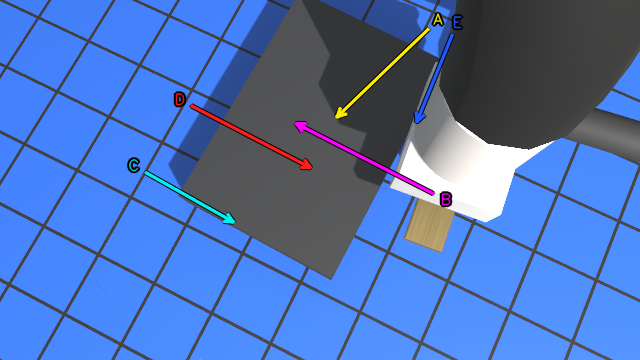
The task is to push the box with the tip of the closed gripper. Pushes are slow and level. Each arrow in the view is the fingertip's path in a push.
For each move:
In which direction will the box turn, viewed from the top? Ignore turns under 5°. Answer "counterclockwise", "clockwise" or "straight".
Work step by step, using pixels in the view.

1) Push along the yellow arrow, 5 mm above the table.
Center of mass: (315, 132)
Path: (428, 29) to (337, 116)
The line of the push goes through the center of mass.
That leaves almost no lever to turn it.
Answer: straight
